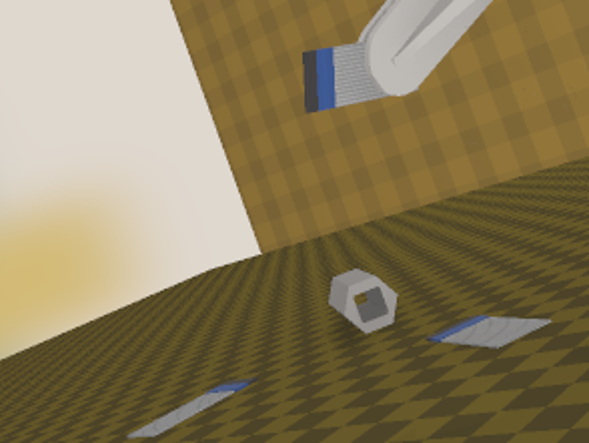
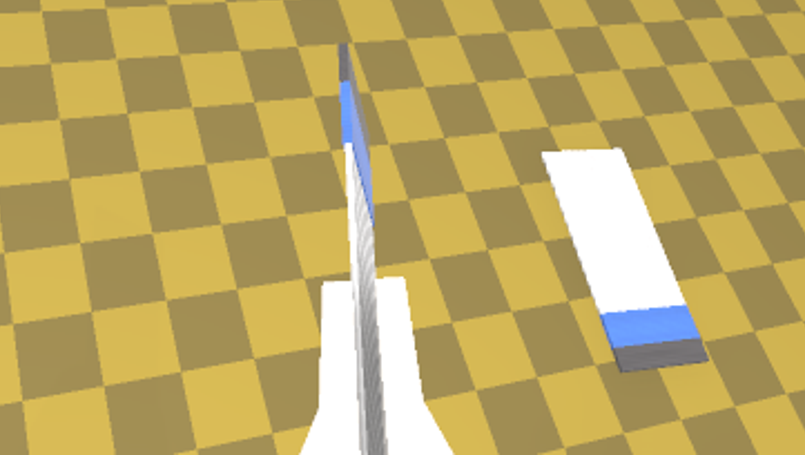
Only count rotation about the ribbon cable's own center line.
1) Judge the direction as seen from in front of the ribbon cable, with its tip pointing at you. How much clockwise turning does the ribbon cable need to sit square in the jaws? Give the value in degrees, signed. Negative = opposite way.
-5.1
